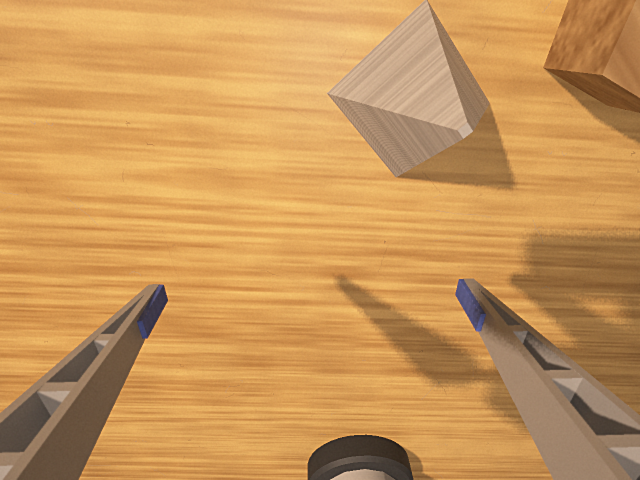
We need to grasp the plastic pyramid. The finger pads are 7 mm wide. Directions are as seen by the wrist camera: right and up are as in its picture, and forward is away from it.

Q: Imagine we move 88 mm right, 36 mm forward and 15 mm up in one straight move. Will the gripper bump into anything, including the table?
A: No

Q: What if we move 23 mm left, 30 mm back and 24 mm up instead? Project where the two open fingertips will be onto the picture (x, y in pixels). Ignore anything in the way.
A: (17, 211) and (409, 205)

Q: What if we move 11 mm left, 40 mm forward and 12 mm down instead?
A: (181, 307) and (396, 302)
